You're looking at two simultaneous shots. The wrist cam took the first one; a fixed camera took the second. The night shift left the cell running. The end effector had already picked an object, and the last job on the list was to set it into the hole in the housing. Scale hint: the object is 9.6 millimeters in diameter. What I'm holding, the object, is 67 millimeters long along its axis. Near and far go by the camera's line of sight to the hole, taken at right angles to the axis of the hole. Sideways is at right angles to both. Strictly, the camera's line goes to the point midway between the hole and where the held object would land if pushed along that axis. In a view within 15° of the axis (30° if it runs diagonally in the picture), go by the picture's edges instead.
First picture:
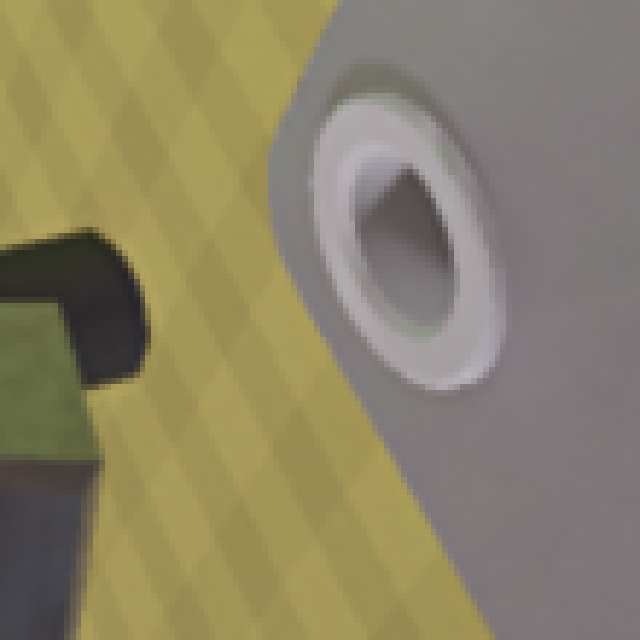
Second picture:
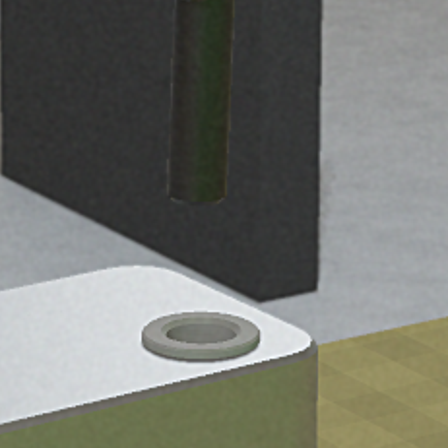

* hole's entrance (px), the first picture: (393, 239)
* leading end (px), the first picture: (120, 300)
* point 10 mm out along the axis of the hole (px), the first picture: (267, 263)
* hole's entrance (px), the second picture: (201, 330)
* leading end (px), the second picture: (196, 200)
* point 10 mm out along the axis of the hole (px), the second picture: (201, 271)
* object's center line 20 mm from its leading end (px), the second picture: (201, 78)
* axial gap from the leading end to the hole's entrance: 21.8 mm
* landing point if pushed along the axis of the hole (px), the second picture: (195, 329)
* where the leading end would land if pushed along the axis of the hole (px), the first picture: (401, 247)
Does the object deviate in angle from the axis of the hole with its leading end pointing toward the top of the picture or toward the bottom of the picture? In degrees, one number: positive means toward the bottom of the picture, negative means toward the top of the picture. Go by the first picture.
-3
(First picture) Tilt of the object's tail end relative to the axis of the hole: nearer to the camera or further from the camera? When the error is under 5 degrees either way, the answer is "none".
none
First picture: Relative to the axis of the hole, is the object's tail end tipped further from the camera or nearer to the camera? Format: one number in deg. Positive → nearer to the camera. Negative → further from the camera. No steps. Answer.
-2
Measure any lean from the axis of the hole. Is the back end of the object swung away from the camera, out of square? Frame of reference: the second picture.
Yes
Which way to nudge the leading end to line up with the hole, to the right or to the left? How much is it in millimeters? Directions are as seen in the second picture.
0.8 mm right
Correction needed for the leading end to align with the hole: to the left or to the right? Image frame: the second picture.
right
